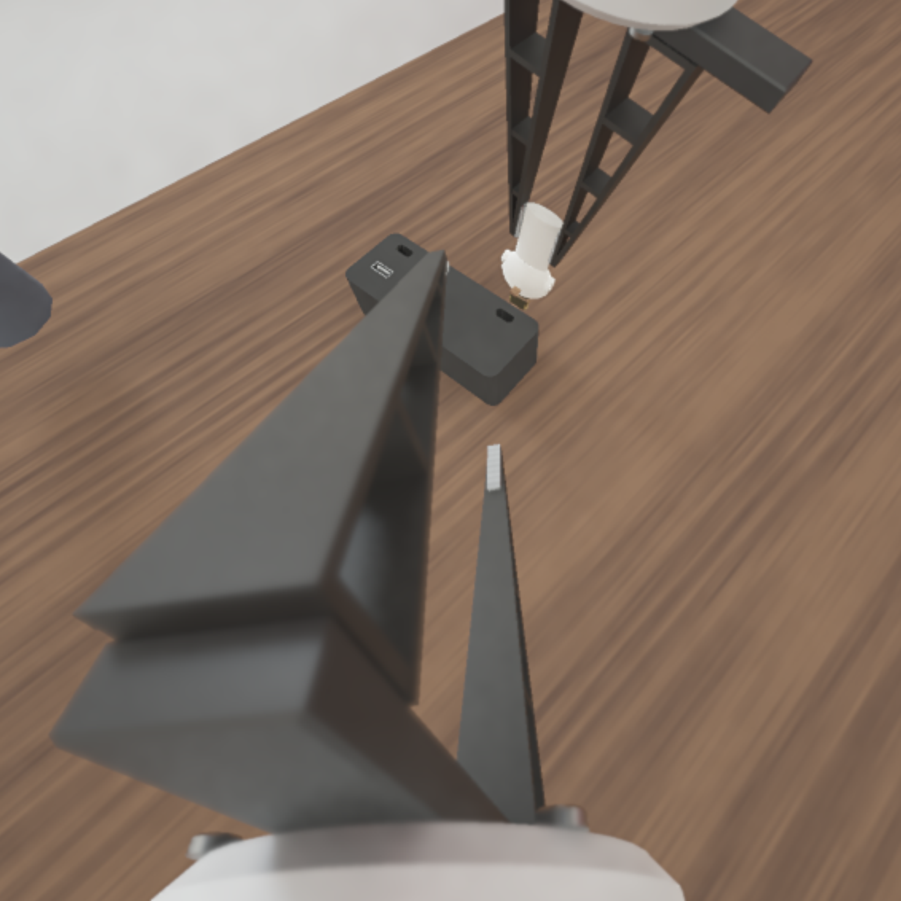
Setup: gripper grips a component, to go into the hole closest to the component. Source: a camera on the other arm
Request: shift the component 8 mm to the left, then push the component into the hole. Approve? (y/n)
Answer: No. Swing the component's back end 9° to the left and 6° further from the camera, pivoting on its tip. Roll it 5° clockwise, as seen from its back end. Then make that move, and push it straight in.
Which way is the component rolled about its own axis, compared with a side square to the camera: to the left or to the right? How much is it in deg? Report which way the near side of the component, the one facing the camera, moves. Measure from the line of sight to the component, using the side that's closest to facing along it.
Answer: 19° left
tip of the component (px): [518, 303]
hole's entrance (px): [504, 315]
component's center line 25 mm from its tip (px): [526, 274]
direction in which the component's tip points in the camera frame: [-0.15, 0.34, 0.93]
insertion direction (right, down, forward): [0.01, 0.45, 0.89]
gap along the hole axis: 10 mm
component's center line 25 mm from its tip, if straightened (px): [518, 270]
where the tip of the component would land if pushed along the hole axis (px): [518, 314]
